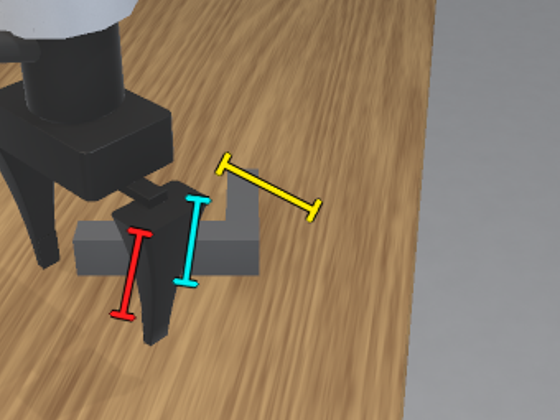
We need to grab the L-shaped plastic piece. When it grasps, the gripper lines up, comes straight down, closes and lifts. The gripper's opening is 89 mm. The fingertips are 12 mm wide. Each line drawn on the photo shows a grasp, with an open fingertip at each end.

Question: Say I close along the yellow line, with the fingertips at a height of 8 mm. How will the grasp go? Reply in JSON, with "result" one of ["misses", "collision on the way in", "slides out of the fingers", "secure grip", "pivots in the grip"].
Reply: {"result": "misses"}
